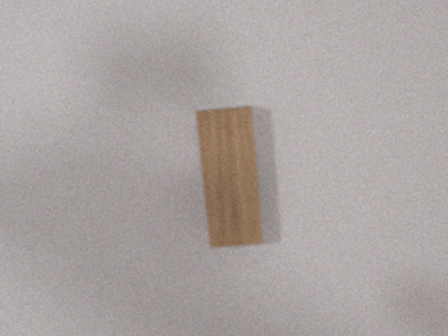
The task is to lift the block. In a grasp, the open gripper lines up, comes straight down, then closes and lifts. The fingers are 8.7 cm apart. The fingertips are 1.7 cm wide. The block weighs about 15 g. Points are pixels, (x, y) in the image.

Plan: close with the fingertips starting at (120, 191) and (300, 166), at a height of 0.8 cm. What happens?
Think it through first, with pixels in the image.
Way in: clear.
The fingers overlap it by 0.7 cm from their tips.
Width at the pads: 2.5 cm
Once gripped, the pads press on it head-on.
Weight: about 15 g
Center of mass: (230, 177), 0.1 cm horizontally from the middle of where it's gripped
The pads can hold that.
Answer: It's held firmly, and lifts cleanly.
